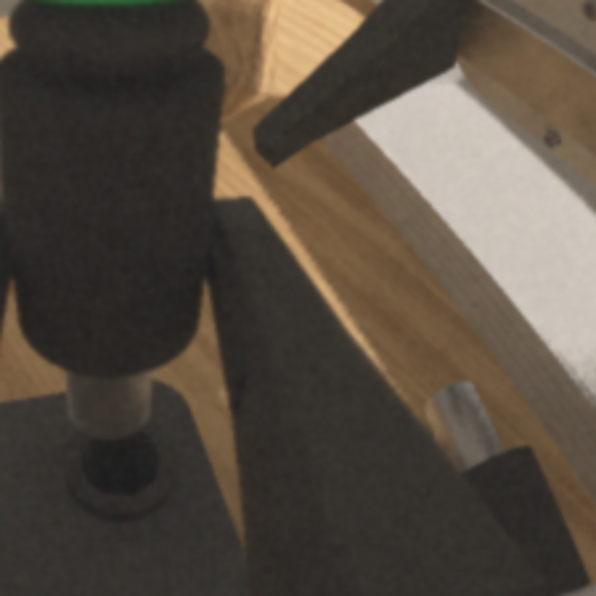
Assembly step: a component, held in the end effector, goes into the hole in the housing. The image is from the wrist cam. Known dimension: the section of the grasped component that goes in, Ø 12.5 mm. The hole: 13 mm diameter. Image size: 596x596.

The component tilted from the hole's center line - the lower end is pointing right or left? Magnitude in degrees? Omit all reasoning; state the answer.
1 degree right
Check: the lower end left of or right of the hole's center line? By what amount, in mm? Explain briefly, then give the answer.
Lower end at x=109, y=408, hole at x=120, y=460
Gap along the axis ≈ 12.5 mm
Pushed straight in, it lands at x=108, y=443
Its miss has a component of 13.5 px left
Scale that way ≈ 6.06 px/mm
Offset = 13.5 / 6.06 = 2.2 mm
So: 2.2 mm left
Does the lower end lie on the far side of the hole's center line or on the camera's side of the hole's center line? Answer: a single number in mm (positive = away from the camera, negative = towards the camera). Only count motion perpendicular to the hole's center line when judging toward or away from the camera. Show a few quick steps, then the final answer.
Lower end at x=109, y=408, hole at x=120, y=460
Gap along the axis ≈ 12.5 mm
Pushed straight in, it lands at x=108, y=443
Its miss has a component of 16.1 px away from the camera
Scale that way ≈ 5.29 px/mm
Offset = 16.1 / 5.29 = 3.0 mm
So: +3.0
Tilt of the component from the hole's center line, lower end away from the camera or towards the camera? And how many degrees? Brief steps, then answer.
Lower end at x=109, y=408
50 mm back along its center line: x=109, y=105
If it were straight, that would be at x=115, y=146
The difference has a component of 45.1 px away from the camera
At about 5.88 px/mm, that's 45.1 / 5.88 = 7.7 mm
Its top leans asin(7.7 / 50) = 9° that way, so its lower end points towards the camera
So: 9 degrees towards
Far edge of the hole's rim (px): x=122, y=426
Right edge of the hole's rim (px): x=160, y=461
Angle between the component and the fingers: 90 degrees
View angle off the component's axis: 38 degrees
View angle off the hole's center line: 24 degrees
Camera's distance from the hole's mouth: 11.0 cm
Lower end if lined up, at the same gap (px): x=123, y=426
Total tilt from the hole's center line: 9 degrees
